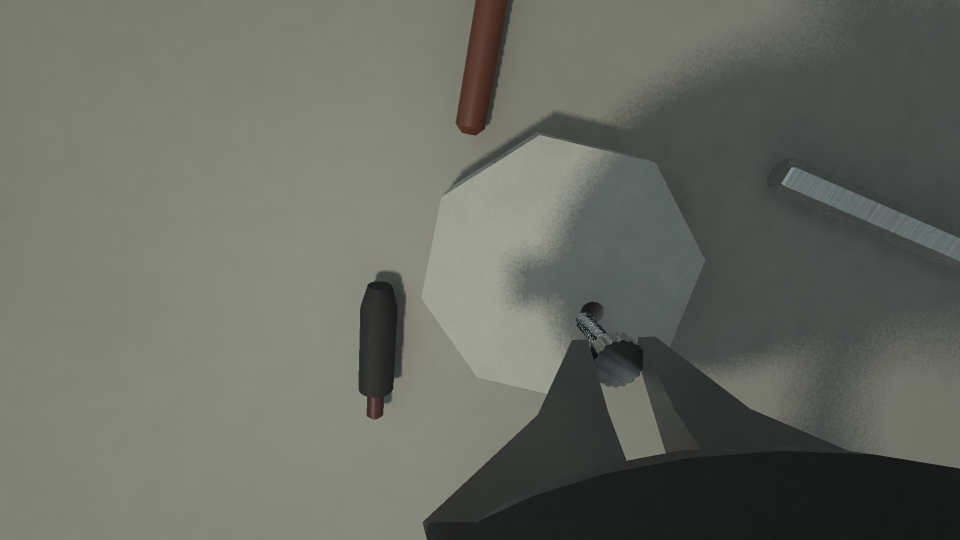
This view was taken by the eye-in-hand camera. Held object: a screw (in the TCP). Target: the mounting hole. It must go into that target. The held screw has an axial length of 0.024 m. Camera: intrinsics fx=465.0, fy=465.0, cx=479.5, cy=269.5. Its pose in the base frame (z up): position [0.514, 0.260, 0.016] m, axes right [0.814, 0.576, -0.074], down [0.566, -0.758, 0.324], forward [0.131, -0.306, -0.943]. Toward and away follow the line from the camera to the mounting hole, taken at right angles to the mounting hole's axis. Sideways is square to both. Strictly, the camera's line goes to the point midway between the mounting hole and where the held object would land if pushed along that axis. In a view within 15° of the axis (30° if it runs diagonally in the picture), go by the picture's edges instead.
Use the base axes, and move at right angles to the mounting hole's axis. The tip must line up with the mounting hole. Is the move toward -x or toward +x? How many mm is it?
+x, 1 mm
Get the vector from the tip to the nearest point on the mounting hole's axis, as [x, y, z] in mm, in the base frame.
[1.0, 2.7, 0.0]
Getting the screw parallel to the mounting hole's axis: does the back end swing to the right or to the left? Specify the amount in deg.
Left, 10.6 degrees
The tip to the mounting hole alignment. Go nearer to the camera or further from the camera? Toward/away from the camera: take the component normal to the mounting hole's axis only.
Nearer
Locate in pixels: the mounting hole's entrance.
(592, 312)
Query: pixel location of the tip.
(584, 320)
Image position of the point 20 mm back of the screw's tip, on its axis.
(613, 356)
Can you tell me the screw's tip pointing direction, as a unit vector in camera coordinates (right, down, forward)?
[-0.12, -0.31, 0.94]
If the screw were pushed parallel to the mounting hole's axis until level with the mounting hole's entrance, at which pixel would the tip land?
(583, 317)
